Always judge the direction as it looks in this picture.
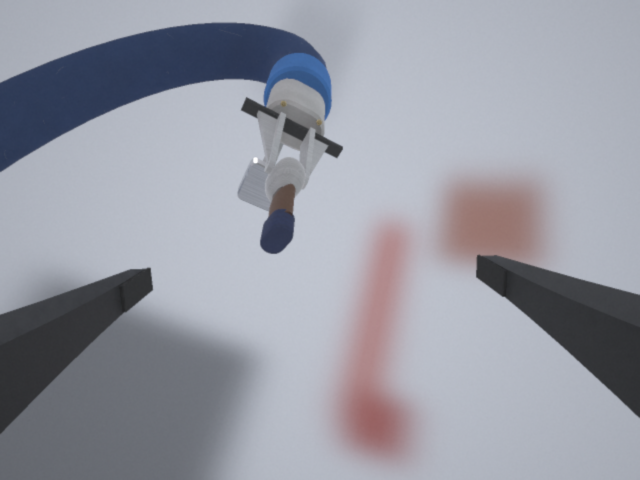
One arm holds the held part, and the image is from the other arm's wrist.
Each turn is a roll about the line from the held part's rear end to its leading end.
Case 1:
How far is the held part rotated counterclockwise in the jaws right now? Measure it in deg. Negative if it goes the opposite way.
-8.6
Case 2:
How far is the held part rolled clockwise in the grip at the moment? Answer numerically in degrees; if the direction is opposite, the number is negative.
8.6
